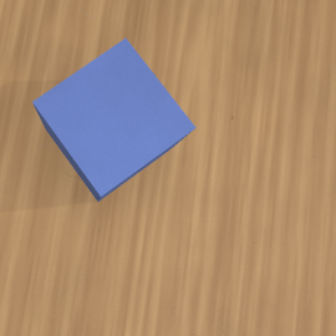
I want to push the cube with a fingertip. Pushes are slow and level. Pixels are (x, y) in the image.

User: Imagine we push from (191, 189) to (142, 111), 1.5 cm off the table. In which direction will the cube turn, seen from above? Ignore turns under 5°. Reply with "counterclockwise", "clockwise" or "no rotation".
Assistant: counterclockwise
